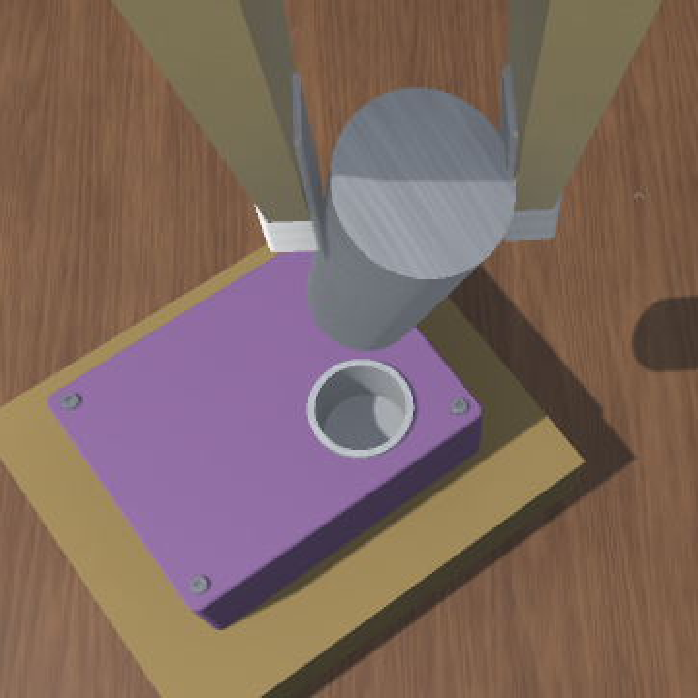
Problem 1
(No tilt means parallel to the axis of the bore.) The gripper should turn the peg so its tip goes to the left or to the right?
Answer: So the tip goes to the right.

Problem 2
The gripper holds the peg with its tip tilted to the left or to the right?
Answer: The tip is tilted to the left.

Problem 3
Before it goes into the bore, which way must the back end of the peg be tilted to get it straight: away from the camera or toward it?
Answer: The back end must be tilted 22° away from the camera.

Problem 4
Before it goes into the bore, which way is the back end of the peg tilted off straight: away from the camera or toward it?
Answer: The back end is tilted 22° toward the camera.

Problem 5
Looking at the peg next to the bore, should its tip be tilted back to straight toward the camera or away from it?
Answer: Its tip should be tilted back toward the camera.

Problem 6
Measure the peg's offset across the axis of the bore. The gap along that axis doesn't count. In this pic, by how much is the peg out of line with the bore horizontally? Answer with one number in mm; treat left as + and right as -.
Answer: -6 mm
